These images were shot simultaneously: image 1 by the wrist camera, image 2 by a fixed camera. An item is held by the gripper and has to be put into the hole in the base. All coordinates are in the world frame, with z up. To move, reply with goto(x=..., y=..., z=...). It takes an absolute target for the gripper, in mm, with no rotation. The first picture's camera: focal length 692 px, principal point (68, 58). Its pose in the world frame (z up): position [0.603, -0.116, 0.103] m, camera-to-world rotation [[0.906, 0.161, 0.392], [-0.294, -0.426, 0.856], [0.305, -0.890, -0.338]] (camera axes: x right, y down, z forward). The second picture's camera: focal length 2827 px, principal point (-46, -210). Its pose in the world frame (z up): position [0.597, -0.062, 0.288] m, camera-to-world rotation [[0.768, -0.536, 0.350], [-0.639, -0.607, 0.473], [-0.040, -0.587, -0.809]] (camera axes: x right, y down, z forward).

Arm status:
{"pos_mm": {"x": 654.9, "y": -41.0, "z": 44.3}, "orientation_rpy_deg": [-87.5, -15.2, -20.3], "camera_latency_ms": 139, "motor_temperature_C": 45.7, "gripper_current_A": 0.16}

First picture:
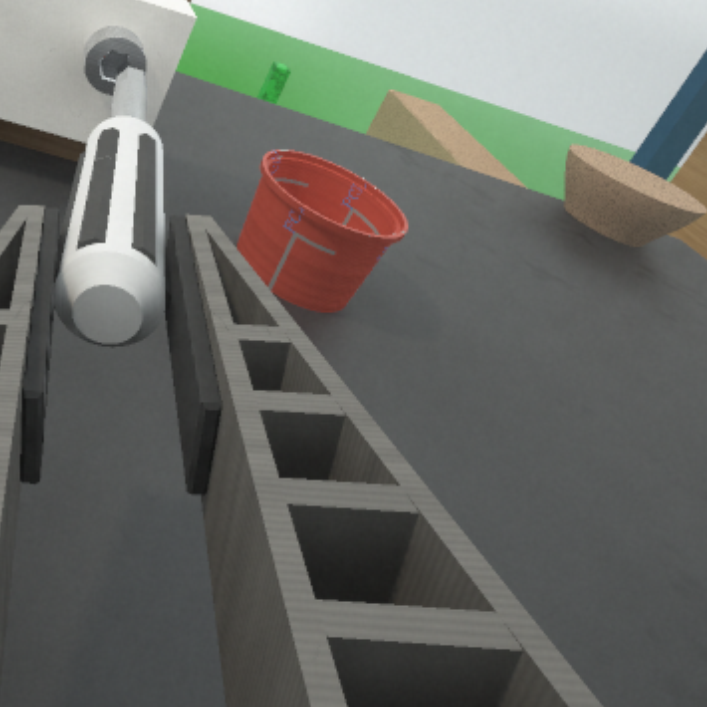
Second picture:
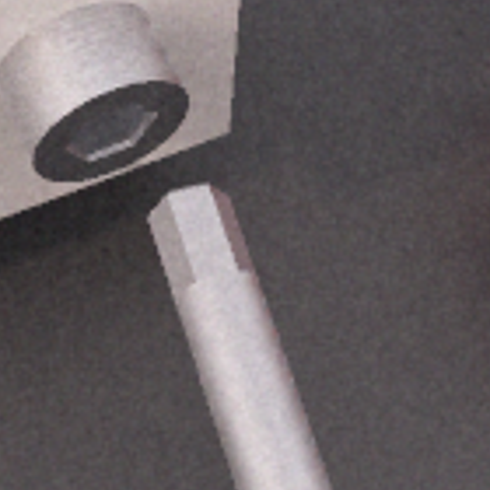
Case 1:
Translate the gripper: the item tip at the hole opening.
goto(x=655.0, y=-29.9, z=42.9)
